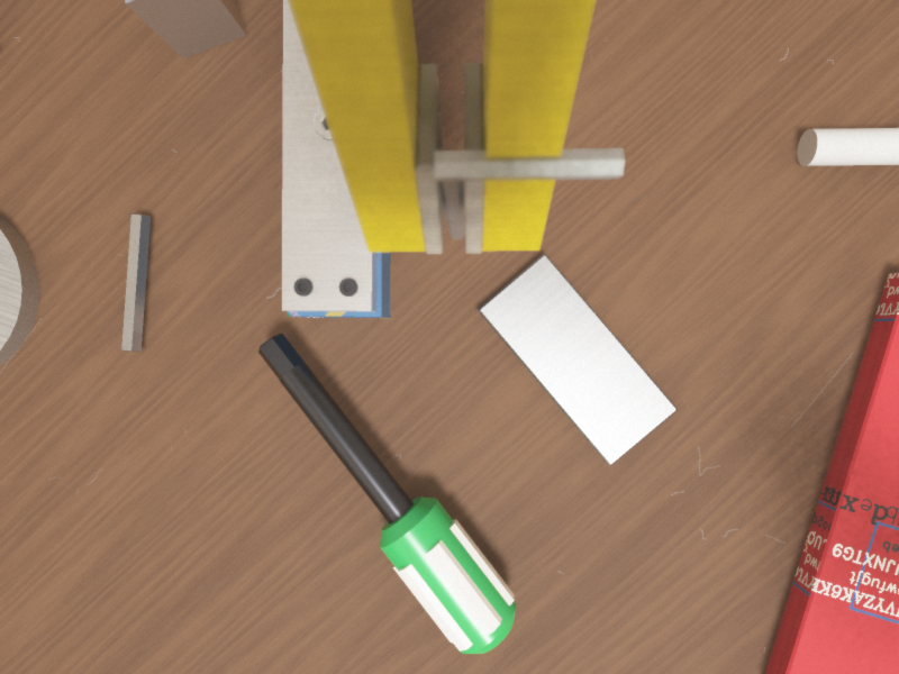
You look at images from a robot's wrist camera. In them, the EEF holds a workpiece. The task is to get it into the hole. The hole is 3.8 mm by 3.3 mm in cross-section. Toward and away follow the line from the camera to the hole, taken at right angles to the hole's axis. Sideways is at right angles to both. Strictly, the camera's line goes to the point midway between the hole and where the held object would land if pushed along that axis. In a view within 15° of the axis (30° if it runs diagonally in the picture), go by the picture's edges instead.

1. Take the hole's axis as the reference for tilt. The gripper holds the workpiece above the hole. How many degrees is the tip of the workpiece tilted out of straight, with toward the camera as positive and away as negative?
-2°
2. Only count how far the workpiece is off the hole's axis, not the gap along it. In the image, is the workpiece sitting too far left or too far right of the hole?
Right
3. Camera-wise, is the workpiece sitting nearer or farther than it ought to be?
nearer
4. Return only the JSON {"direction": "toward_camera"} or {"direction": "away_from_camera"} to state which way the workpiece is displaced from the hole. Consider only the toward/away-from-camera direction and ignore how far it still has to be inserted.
{"direction": "toward_camera"}
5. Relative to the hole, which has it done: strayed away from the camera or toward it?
toward
